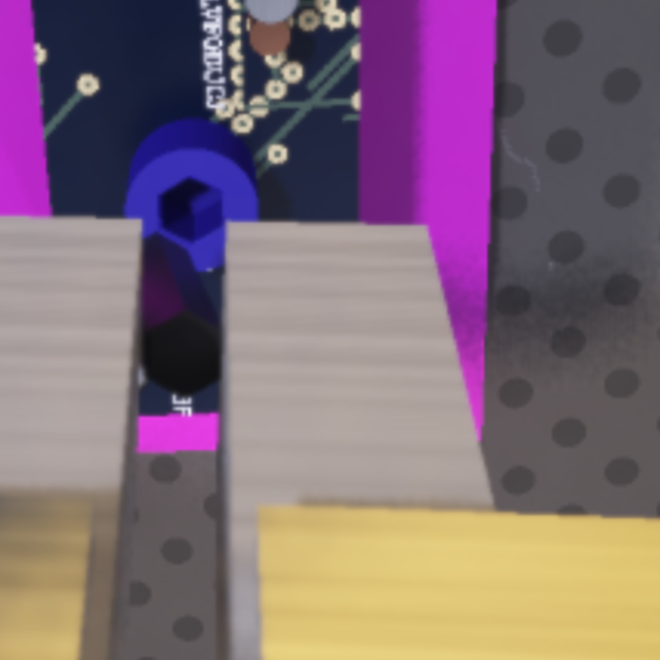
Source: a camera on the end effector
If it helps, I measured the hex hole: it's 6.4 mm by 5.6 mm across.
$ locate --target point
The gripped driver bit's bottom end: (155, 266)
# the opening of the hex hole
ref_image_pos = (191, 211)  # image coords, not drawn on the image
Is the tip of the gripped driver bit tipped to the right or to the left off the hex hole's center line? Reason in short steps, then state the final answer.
Tip at (155, 266)
30 mm back along its center line: (180, 342)
If it were straight, that would be at (141, 451)
The difference has a component of 33.4 px to the right
At about 15.31 px/mm, that's 33.4 / 15.31 = 2.2 mm
Its back end leans asin(2.2 / 30) = 4° that way, so its tip points to the left
Final answer: Left

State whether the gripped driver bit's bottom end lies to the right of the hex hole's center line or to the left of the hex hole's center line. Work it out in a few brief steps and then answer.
Tip at (155, 266), hex hole at (191, 211)
Gap along the axis ≈ 17.1 mm
Pushed straight in, it lands at (161, 188)
Its miss has a component of 31.4 px to the left
Scale that way ≈ 11.12 px/mm
Offset = 31.4 / 11.12 = 2.8 mm
Final answer: Left

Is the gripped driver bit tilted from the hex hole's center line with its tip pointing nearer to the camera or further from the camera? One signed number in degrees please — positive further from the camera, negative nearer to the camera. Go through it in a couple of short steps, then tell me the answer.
If it were straight, the gripped driver bit would be seen about 24° from end-on
It's seen about 10° from end-on
Its back end leans 24 - 10 = 14° nearer to the camera, so its tip points further from the camera
Final answer: 14

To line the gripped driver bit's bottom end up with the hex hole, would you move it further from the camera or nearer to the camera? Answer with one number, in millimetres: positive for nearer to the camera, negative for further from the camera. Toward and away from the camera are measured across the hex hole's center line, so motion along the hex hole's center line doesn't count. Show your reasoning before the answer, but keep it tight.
Tip at (155, 266), hex hole at (191, 211)
Gap along the axis ≈ 17.1 mm
Pushed straight in, it lands at (161, 188)
Its miss has a component of 21.8 px nearer to the camera
Scale that way ≈ 10.37 px/mm
Offset = 21.8 / 10.37 = 2.1 mm
Final answer: -2.1

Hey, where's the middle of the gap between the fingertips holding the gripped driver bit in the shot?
(180, 339)

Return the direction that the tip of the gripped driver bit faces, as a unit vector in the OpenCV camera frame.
[0.01, -0.24, 0.97]
